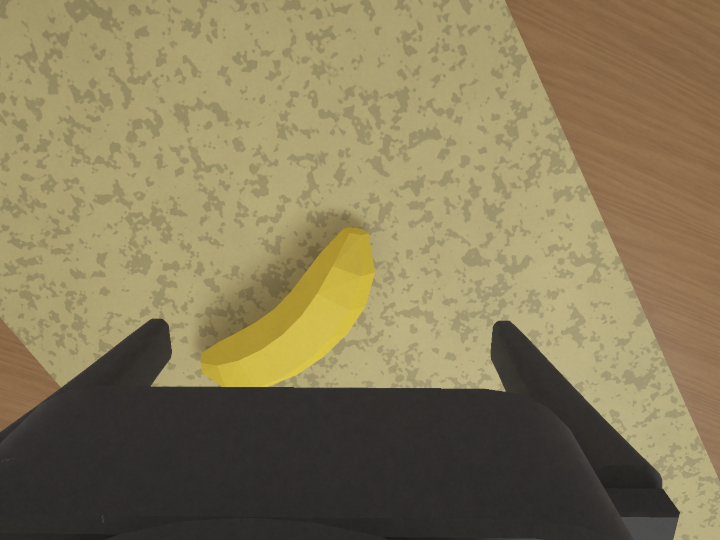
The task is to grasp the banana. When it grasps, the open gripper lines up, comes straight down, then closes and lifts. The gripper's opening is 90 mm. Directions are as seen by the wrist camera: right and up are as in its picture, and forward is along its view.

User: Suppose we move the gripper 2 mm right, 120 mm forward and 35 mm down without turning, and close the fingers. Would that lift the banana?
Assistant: No

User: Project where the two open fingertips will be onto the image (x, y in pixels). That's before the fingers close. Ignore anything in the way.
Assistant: [258, 377] and [437, 378]

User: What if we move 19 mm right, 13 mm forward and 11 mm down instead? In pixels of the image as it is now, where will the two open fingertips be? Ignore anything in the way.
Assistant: [248, 369] and [545, 371]

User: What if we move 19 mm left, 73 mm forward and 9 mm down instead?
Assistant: [187, 338] and [403, 339]

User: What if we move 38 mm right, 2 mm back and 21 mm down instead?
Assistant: [305, 414] and [630, 416]
